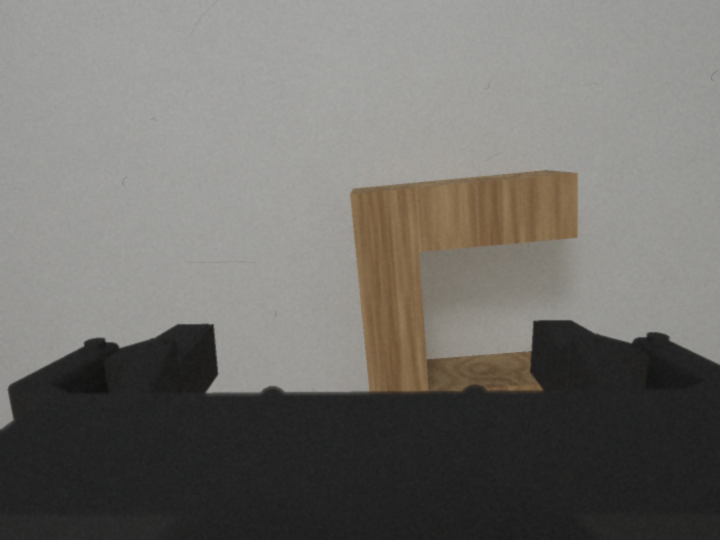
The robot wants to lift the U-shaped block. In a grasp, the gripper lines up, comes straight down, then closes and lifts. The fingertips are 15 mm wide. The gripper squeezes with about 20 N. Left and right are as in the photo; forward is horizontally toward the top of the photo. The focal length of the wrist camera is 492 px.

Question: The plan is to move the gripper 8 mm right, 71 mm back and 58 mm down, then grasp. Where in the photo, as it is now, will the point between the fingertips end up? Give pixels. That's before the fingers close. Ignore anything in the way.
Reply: (390, 453)

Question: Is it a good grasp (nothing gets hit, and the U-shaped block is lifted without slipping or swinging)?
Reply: No

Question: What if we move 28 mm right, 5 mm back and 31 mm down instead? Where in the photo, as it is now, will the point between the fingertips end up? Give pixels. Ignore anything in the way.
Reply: (455, 328)

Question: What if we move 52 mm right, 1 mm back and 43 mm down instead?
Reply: (514, 304)

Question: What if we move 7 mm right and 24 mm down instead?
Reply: (394, 319)

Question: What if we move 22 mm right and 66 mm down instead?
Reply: (425, 286)
